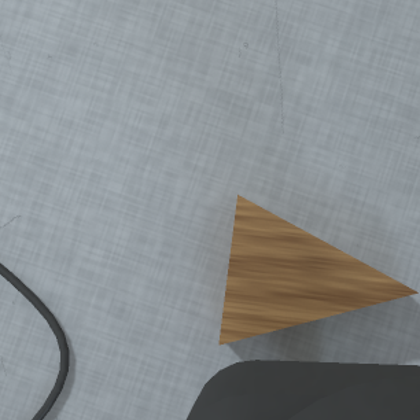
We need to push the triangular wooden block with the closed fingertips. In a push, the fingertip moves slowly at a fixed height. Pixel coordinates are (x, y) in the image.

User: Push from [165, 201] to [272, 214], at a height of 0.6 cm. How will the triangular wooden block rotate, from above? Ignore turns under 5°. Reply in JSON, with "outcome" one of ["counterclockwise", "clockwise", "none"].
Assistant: {"outcome": "clockwise"}
